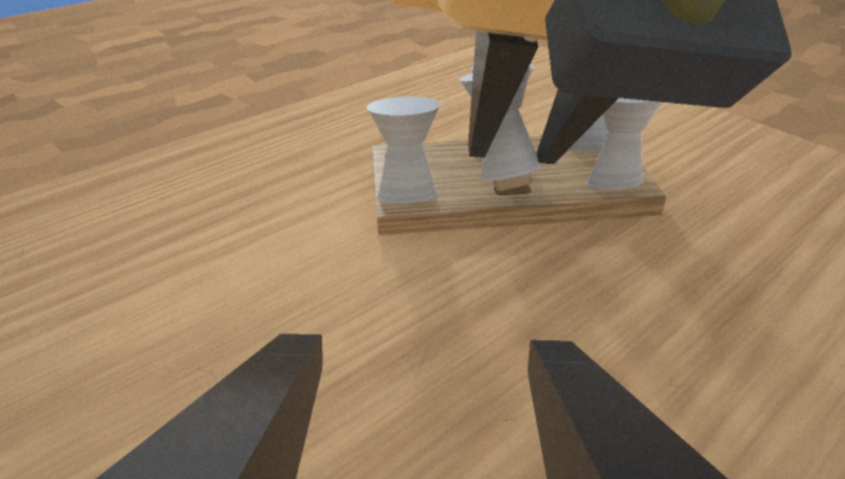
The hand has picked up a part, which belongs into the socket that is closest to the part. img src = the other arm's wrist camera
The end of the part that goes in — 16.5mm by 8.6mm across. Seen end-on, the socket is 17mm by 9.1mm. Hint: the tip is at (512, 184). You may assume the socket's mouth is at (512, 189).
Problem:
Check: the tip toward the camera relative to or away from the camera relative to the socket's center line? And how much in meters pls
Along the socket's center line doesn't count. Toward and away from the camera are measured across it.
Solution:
toward, 0.008 m

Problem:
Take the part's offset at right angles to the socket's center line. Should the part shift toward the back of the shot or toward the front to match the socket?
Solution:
Toward the back

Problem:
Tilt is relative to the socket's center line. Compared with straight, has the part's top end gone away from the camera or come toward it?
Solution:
Away

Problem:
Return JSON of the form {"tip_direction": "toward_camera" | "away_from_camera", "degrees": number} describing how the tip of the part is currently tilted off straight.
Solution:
{"tip_direction": "toward_camera", "degrees": 9}

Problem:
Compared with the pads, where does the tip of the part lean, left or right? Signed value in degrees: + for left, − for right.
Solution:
-19

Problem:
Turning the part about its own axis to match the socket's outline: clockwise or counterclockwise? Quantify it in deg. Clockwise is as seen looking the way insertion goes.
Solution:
clockwise, 1°

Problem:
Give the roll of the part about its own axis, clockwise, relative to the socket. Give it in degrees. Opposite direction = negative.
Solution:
-1

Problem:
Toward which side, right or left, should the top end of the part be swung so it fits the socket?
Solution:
right

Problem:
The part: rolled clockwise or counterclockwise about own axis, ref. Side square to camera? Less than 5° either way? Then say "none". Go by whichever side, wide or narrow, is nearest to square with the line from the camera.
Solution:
counterclockwise
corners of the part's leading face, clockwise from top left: (494, 184), (527, 177), (532, 183), (497, 191)
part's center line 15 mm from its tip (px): (508, 153)
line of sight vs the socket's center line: 57°
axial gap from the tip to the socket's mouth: 0.008 m
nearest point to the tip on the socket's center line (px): (513, 175)
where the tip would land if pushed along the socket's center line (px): (511, 198)
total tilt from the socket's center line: 15°
